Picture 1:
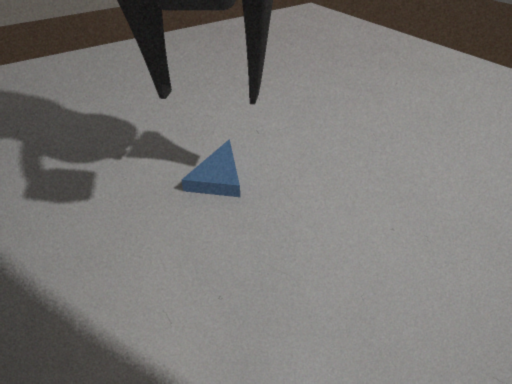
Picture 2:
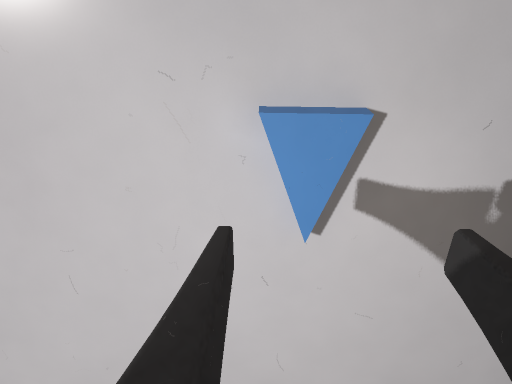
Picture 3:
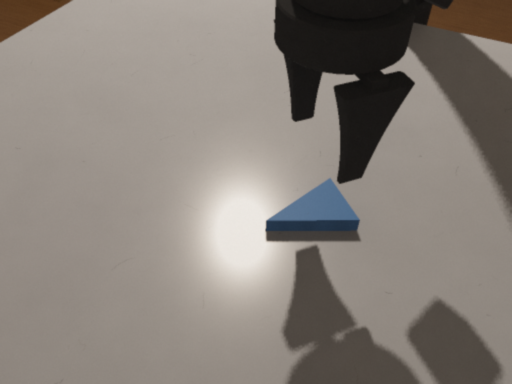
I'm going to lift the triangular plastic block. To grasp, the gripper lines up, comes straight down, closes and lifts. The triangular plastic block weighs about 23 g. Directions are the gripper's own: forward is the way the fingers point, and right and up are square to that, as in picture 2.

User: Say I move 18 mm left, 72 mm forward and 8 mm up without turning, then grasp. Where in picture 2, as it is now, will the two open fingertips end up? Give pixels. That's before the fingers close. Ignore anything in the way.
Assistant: (209, 149) and (347, 150)

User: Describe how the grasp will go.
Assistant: A finger hits the triangular plastic block on the way in.
